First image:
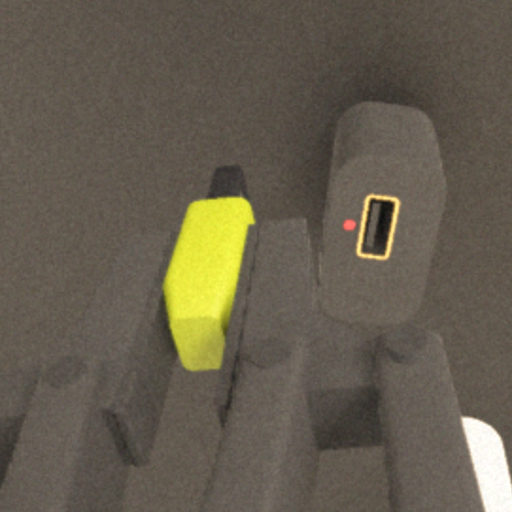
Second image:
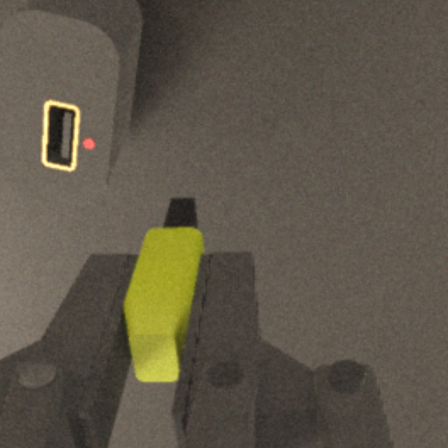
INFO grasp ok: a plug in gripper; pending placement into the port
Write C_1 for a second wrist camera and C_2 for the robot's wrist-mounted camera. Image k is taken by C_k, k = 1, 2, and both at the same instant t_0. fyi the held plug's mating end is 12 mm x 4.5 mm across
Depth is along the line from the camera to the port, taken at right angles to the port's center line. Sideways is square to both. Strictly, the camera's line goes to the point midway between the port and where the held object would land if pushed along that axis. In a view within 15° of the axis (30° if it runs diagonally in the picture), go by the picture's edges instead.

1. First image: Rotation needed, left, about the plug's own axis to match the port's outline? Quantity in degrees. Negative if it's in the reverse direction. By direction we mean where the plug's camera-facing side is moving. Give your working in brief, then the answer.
Across its tip, its midline runs from (222, 196) to (248, 193)
Matched to the port, that would run from (222, 193) to (248, 196)
So it's rolled about 15° left
Answer: -15

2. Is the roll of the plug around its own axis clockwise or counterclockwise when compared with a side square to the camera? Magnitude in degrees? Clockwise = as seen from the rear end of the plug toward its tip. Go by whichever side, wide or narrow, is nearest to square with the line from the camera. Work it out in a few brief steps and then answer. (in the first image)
Across its tip, its midline runs from (222, 196) to (248, 193)
Square to the camera, that would run from (222, 192) to (248, 198)
So it's rolled about 22° counterclockwise
Answer: counterclockwise, 22°

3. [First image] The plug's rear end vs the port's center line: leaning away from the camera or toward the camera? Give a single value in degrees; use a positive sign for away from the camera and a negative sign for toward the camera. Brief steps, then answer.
If it were straight, the plug would be seen about 30° from end-on
It's seen about 32° from end-on
Its rear end leans 32 - 30 = 2° away from the camera, so its tip points toward the camera
Answer: 2

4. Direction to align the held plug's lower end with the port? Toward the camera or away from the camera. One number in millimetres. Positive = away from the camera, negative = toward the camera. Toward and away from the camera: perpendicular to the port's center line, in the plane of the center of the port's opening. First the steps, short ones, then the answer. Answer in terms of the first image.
The first image: tip at (235, 195), port at (377, 227)
The second image: tip at (186, 224), port at (60, 136)
Let g be the gap along the axis, d the offset away from the first image's camera, and s the offset to the right in the first image
s ≈ -25.8 mm
In the first image it looks -6.7 mm out along the axis: 0.52 g + 0.84 d + 0.14 s = -6.7
In the second image it looks 2.6 mm out along the axis: 0.52 g - 0.78 d + 0.34 s = 2.6
Solving: g = 8.5 mm, d = -8.9 mm
Answer: 8.9

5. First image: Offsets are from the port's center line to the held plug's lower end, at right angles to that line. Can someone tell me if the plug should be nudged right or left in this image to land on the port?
It should be nudged right.

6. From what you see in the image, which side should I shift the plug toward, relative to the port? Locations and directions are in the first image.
The right
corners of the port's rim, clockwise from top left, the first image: (369, 197), (396, 200), (385, 256), (359, 253)
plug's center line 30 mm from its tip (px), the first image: (209, 307)
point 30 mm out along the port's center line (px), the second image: (9, 224)
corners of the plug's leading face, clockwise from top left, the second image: (170, 197), (195, 196), (200, 250), (177, 251)
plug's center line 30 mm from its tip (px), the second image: (162, 326)
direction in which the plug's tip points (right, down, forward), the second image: [0.00, -0.55, 0.83]
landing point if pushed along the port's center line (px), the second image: (190, 201)
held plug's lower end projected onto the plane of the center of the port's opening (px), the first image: (241, 172)
